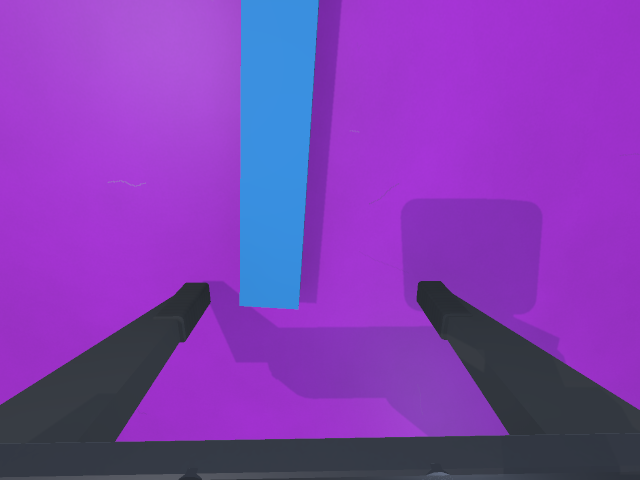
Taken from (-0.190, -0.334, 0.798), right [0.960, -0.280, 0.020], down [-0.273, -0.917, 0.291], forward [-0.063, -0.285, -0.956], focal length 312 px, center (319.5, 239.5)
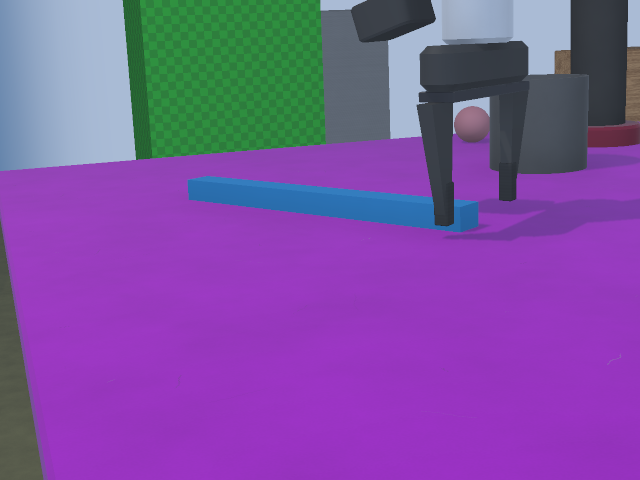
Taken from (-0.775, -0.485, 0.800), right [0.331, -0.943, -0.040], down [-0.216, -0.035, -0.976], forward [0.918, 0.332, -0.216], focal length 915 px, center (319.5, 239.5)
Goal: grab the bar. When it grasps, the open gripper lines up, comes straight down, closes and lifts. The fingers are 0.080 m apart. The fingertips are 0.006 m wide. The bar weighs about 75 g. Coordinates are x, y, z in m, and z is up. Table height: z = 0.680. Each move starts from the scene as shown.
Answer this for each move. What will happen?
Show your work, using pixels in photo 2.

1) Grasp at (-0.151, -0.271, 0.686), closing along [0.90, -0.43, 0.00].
Open fingertips: (293, 205) and (369, 189)
Their height above the table: 0.006 m
Way in: clear.
The fingers overlap it by 0.010 m from their tips.
Width at the pads: 0.021 m
Once gripped, the pads press on it head-on.
Weight: about 75 g
Center of mass: (317, 200), 0.009 m horizontally from the middle of where it's gripped
The pads can hold that.
Answer: It's held firmly, and lifts cleanly.

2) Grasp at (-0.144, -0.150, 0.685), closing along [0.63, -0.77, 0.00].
Open fingertips: (137, 198) and (238, 188)
Their height above the table: 0.005 m
Way in: clear.
The fingers overlap it by 0.011 m from their tips.
They meet a corner or a slope.
That's too steep for friction to hold.
Answer: It slips out as the fingers close.

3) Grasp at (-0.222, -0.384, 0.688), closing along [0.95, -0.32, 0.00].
Open fingertips: (435, 228) and (499, 206)
Their height above the table: 0.008 m
Way in: clear.
The fingers overlap it by 0.008 m from their tips.
Width at the pads: 0.020 m
Once gripped, the pads press on it head-on.
Weight: about 75 g
Center of mass: (317, 200), 0.123 m horizontally from the middle of where it's gripped
The pads can hold that.
Answer: It's held firmly, and lifts cleanly.

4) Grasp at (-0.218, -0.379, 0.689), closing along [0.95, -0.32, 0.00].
Open fingertips: (428, 225) and (492, 203)
Their height above the table: 0.009 m
Way in: clear.
The fingers overlap it by 0.007 m from their tips.
Width at the pads: 0.021 m
Once gripped, the pads press on it head-on.
Weight: about 75 g
Center of mass: (317, 200), 0.117 m horizontally from the middle of where it's gripped
The pads can hold that.
Answer: It's held firmly, and lifts cleanly.

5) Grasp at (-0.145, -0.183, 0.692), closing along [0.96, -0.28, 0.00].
Open fingertips: (190, 193) and (259, 177)
Their height above the table: 0.012 m
Way in: clear.
The fingers overlap it by 0.004 m from their tips.
Width at the pads: 0.021 m
Once gripped, the pads press on it about 5° from head-on.
Weight: about 75 g
Center of mass: (317, 200), 0.091 m horizontally from the middle of where it's gripped
The pads can hold that.
Answer: It's held firmly, and lifts cleanly.

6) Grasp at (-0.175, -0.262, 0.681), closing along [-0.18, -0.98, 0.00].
Open fingertips: (262, 206) and (359, 212)
Their height above the table: 0.001 m
Way in: a finger hits the bar at (357, 193).
Answer: A finger hits the bar on the way in.
